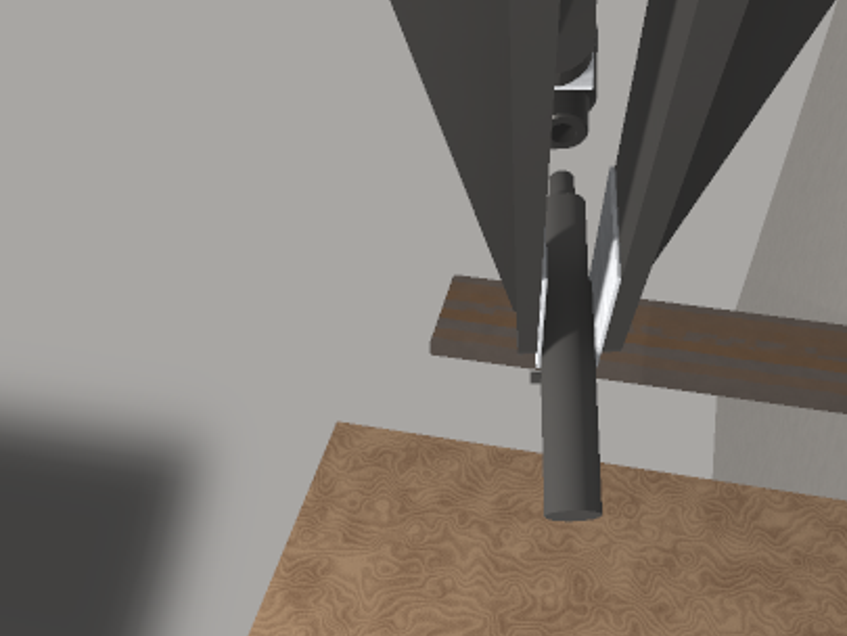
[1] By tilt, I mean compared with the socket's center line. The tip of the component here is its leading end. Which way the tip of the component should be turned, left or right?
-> It should be turned to the right.
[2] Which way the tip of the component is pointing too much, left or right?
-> It points too much to the left.
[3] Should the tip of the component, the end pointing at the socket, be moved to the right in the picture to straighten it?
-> Yes
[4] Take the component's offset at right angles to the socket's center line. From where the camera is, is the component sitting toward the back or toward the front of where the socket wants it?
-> front
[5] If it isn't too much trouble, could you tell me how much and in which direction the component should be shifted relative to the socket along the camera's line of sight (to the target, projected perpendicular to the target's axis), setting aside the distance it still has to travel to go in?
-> 1.4 mm away from the camera
